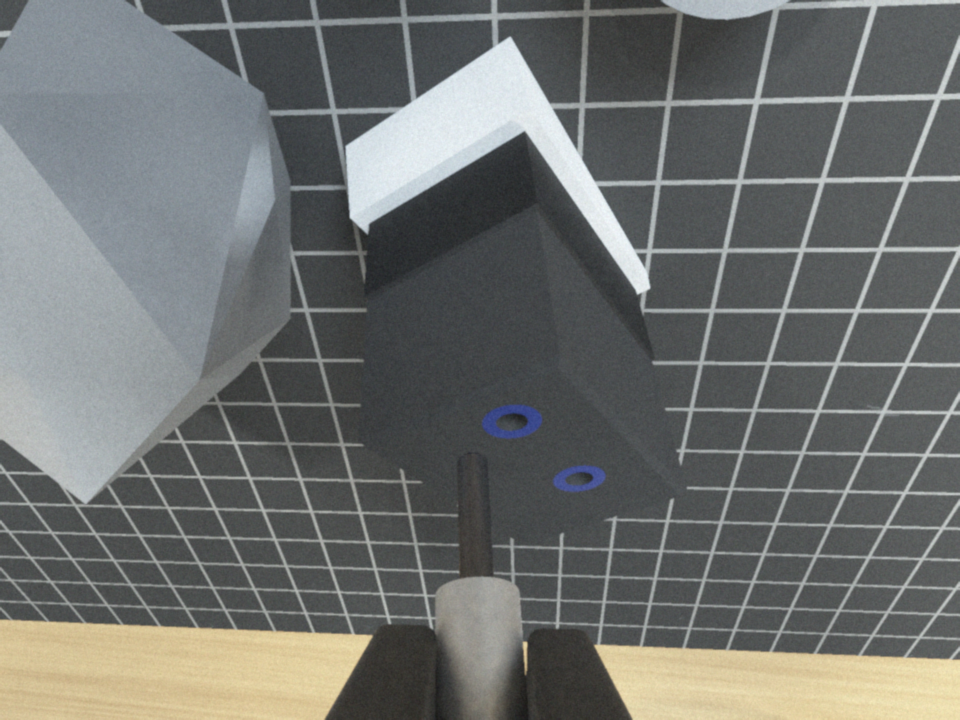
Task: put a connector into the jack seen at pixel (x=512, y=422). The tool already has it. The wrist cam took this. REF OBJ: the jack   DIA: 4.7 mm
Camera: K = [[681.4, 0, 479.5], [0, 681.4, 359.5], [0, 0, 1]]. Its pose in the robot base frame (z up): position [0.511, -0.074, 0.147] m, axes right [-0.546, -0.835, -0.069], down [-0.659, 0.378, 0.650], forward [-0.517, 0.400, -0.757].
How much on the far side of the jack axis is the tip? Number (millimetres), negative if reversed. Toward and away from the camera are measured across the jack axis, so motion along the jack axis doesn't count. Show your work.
Tip at [472, 458], jack at [512, 422]
Gap along the axis ≈ 8.6 mm
Pushed straight in, it lands at [469, 403]
Its miss has a component of 21.6 px closer to the camera
Scale that way ≈ 3.99 px/mm
Offset = 21.6 / 3.99 = 5.4 mm
=> -5.4
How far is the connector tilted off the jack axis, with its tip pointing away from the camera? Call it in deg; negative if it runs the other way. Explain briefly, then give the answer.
If it were straight, the connector would be seen about 60° from end-on
It's seen about 57° from end-on
Its tail end leans 60 - 57 = 3° closer to the camera, so its tip points farther from the camera
=> 3
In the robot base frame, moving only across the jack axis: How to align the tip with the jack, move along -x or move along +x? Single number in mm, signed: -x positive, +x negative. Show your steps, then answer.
Move right ≈ 5.8 mm, along [-0.49, -0.87, -0.11]
Move farther from the camera ≈ 5.4 mm, along [-0.84, 0.50, -0.19]
x: 5.8 × -0.49 + 5.4 × -0.84 = -7.4 mm
=> 7.4
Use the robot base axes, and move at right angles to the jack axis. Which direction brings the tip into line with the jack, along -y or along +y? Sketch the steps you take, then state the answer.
Move right ≈ 5.8 mm, along [-0.49, -0.87, -0.11]
Move farther from the camera ≈ 5.4 mm, along [-0.84, 0.50, -0.19]
y: 5.8 × -0.87 + 5.4 × 0.5 = -2.3 mm
=> -y
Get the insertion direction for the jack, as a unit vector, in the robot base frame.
[0.22, 0.00, -0.97]
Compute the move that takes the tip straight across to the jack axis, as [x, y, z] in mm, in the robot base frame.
[-7.4, -2.3, -1.7]
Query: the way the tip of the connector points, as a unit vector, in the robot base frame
[0.18, 0.01, -0.98]
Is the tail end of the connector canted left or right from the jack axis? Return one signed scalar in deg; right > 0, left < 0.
-1
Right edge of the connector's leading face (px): [482, 457]
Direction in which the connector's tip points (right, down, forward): [-0.04, -0.75, 0.65]
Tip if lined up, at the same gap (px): [517, 475]
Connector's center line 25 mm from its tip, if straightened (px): [483, 661]
